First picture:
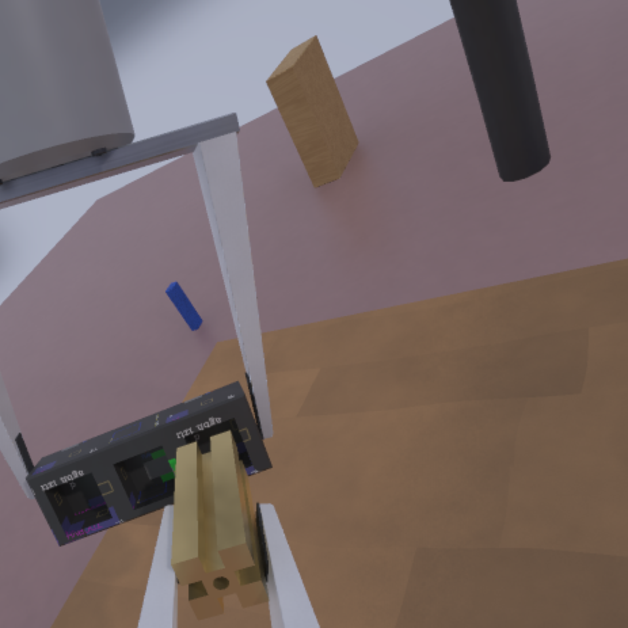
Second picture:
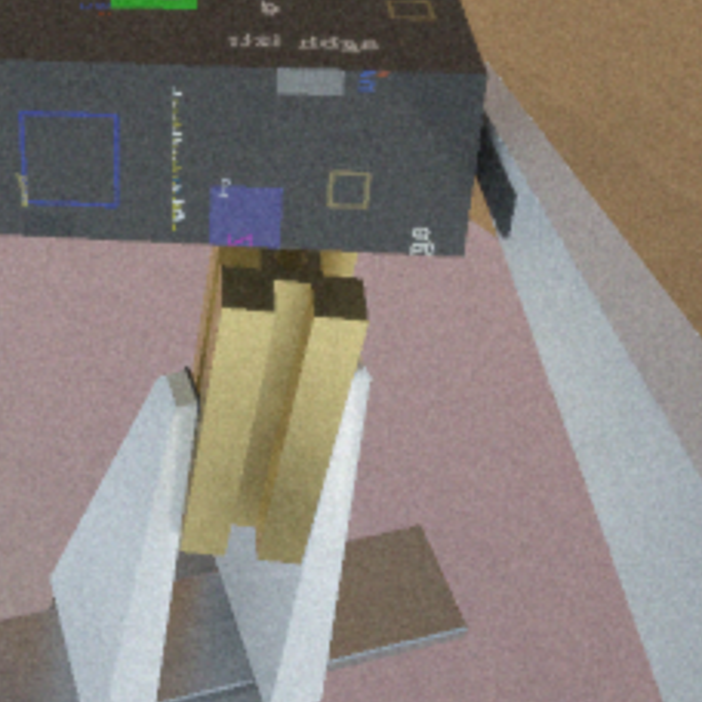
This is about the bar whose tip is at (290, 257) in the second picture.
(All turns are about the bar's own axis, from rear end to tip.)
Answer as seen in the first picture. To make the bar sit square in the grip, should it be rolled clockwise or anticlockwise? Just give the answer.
clockwise
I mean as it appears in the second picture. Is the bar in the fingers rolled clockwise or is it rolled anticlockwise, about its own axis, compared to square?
clockwise
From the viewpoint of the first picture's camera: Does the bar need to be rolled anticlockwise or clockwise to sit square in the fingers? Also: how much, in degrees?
clockwise, 19°
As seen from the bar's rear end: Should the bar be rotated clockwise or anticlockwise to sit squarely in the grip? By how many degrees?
clockwise, 19°
